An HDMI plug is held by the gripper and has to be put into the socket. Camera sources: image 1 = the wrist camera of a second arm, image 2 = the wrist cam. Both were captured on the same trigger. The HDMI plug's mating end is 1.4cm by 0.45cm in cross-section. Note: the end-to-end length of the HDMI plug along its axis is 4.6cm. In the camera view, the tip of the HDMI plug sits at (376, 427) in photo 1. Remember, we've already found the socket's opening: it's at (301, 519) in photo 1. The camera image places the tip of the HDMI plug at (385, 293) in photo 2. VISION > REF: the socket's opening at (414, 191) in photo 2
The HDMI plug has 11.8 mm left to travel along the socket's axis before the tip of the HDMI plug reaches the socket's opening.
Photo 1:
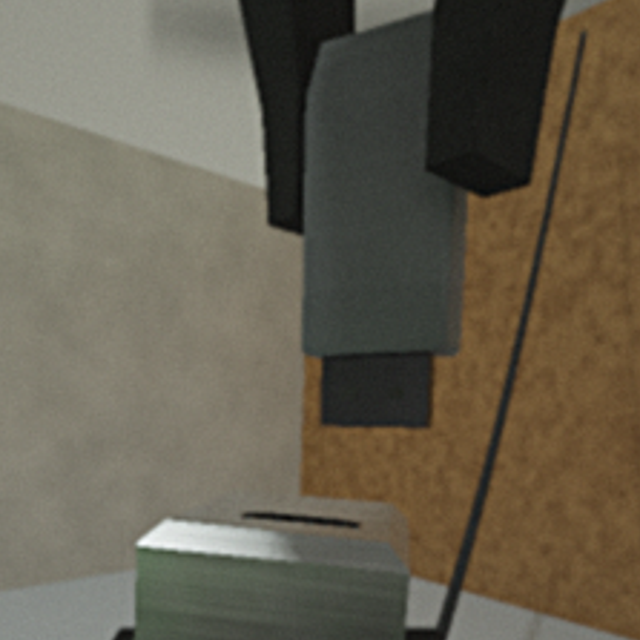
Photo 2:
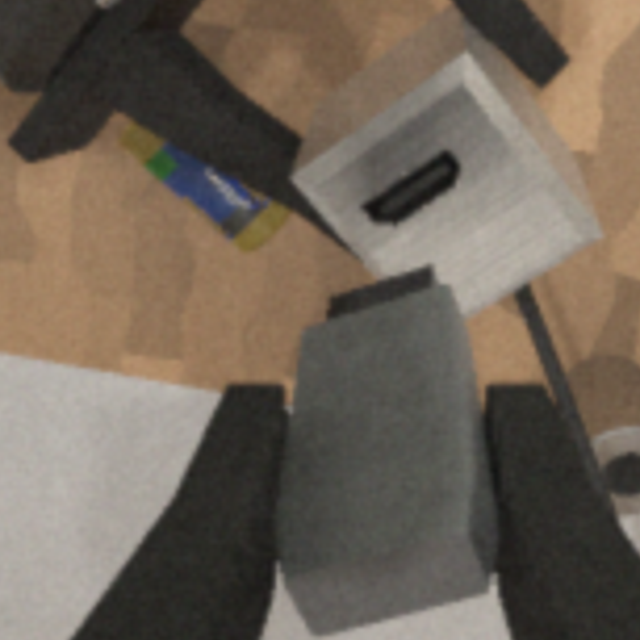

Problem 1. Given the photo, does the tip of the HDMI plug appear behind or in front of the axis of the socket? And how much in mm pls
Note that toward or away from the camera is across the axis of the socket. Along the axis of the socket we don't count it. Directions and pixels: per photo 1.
behind, 4 mm
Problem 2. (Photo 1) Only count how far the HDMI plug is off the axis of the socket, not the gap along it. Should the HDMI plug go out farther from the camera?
No
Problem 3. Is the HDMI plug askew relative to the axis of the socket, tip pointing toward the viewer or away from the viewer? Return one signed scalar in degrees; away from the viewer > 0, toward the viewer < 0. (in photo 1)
-2
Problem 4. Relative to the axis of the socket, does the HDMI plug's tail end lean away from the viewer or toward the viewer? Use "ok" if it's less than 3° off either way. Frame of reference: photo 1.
ok
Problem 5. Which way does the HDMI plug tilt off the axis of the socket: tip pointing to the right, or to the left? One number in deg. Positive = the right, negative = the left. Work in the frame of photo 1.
2
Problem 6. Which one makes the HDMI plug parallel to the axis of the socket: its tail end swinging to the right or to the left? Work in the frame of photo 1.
right
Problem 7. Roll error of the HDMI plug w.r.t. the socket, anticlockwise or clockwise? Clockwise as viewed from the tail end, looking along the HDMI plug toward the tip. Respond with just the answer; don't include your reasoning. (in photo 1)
clockwise
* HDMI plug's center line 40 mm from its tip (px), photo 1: (388, 95)
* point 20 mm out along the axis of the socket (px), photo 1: (311, 355)
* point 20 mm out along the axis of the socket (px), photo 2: (411, 263)
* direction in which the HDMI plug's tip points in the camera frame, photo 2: [0.00, -0.40, 0.92]
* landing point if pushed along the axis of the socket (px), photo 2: (389, 250)
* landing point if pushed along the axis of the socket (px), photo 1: (369, 518)
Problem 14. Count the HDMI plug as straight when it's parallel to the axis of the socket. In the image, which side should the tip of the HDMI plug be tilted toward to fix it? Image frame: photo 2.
Right
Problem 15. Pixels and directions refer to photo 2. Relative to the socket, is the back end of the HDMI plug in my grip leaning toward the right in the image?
Yes
